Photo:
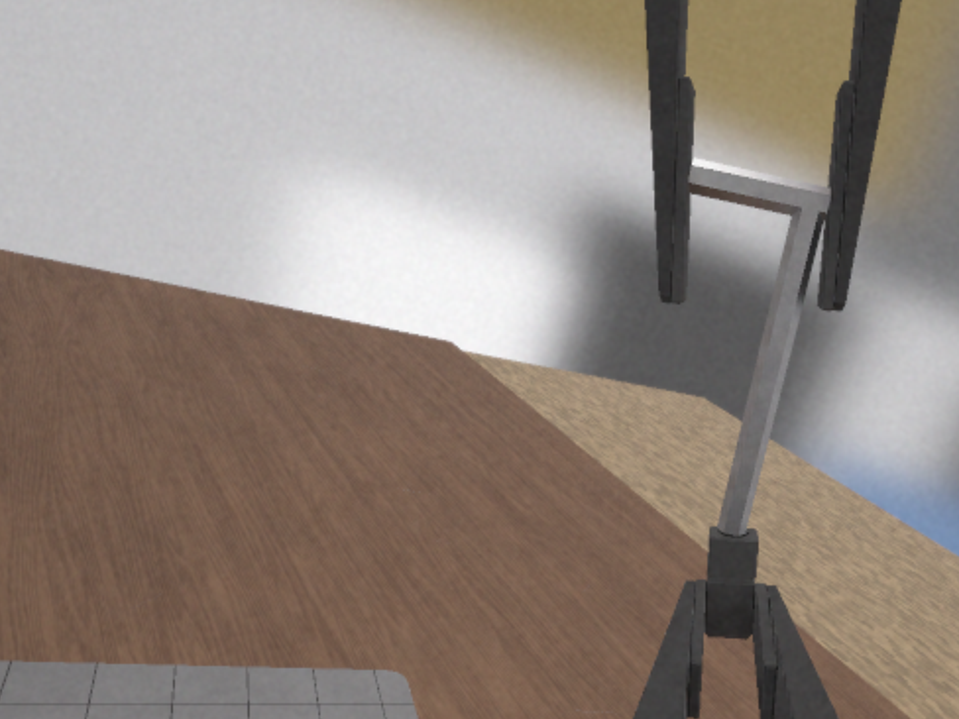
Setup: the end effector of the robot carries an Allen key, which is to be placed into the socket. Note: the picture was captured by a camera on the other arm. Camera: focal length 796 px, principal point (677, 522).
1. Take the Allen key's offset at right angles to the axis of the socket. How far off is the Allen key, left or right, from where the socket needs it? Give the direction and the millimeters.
0.7 mm left
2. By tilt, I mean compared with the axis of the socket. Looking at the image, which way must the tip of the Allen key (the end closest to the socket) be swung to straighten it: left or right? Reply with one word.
right
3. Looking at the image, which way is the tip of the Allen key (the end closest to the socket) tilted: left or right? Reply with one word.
left
